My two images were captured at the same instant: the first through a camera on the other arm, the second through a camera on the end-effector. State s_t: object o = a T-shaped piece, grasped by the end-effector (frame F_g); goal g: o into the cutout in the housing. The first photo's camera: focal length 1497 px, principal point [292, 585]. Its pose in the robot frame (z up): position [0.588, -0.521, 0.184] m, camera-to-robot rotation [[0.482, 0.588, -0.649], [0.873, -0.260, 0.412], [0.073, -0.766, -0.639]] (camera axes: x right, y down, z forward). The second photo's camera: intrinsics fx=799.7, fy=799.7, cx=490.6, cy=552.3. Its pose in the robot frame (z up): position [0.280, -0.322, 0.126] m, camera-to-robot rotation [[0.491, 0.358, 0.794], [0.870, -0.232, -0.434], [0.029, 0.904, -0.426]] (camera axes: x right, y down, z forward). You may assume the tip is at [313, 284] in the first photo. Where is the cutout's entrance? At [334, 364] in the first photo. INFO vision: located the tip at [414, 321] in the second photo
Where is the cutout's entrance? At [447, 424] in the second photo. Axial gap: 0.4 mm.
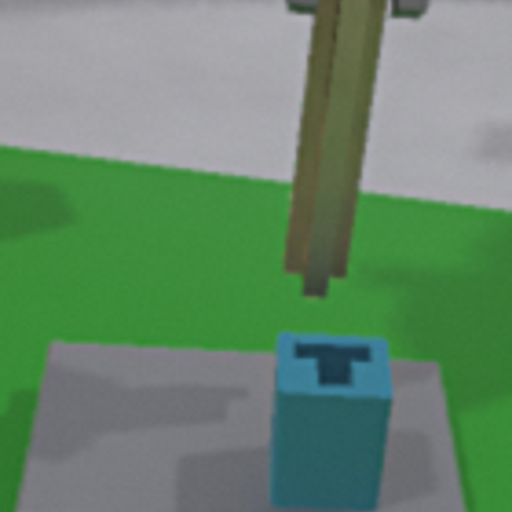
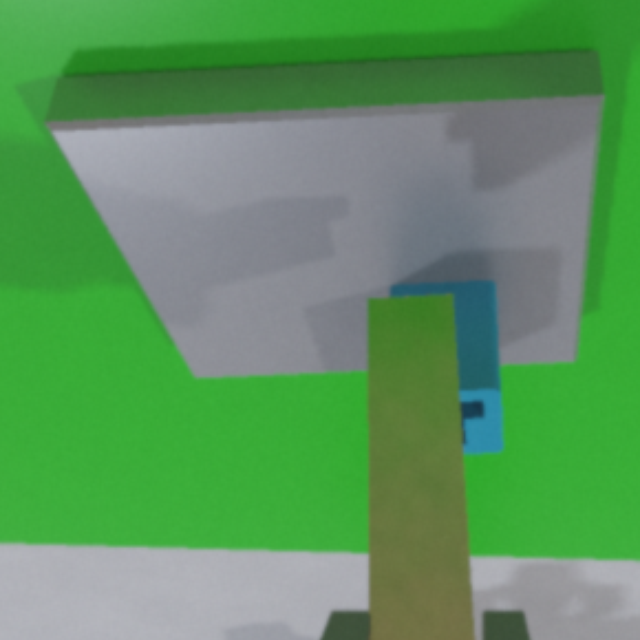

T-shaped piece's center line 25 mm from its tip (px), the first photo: [330, 167]
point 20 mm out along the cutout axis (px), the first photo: [344, 267]
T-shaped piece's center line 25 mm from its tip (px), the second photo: [418, 456]
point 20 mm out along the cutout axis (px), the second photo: [447, 517]
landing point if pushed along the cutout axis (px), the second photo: [414, 319]
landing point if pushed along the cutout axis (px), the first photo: [313, 286]
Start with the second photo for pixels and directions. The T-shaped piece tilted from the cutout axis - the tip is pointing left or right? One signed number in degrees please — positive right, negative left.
-2
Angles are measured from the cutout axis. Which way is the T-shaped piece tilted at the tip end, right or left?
Left
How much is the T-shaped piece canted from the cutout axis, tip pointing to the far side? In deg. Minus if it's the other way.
0
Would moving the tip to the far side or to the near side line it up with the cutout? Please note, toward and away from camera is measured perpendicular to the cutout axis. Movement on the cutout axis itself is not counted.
far side
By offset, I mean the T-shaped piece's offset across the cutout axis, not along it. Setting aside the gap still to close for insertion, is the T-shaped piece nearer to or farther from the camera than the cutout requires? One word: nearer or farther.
nearer
